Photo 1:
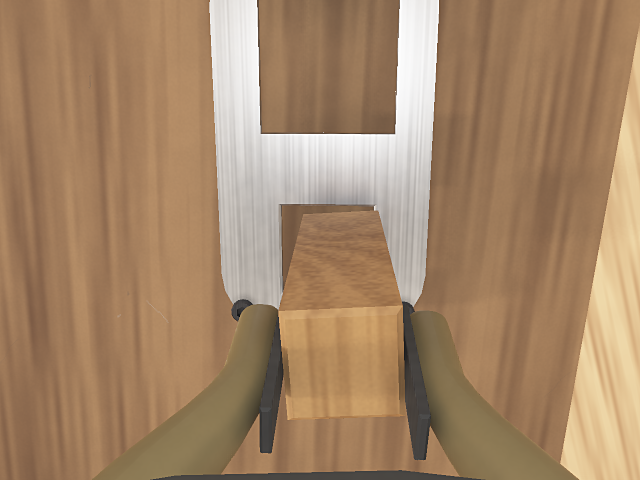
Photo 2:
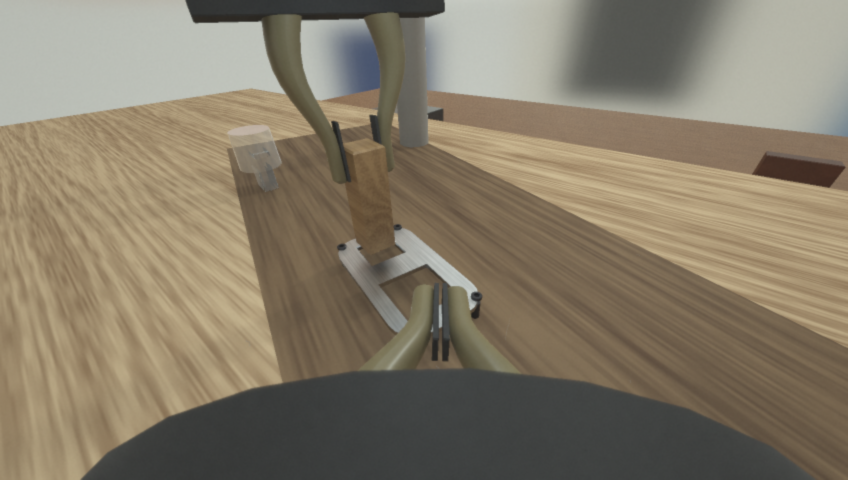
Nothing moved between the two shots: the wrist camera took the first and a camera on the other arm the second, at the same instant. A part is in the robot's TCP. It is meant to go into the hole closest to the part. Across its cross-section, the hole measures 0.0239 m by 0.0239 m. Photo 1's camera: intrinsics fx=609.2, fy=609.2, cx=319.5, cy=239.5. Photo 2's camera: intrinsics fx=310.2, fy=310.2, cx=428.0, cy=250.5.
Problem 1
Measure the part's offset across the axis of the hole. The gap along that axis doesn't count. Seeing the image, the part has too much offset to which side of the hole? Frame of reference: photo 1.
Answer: The right

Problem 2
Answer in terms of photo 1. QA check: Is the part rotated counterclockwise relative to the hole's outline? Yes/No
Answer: Yes

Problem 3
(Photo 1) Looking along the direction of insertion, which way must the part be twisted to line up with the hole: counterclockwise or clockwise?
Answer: clockwise

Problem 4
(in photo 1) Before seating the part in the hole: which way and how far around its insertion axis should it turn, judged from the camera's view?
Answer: clockwise 4°

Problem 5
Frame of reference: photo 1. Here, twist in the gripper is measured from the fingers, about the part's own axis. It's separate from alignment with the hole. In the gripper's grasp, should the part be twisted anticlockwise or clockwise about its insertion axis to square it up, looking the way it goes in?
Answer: Clockwise

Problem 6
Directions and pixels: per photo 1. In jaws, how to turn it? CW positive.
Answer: +5°

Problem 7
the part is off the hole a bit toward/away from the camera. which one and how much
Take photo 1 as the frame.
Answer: toward, 3.6 mm

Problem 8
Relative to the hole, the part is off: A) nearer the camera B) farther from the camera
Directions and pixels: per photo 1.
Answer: A
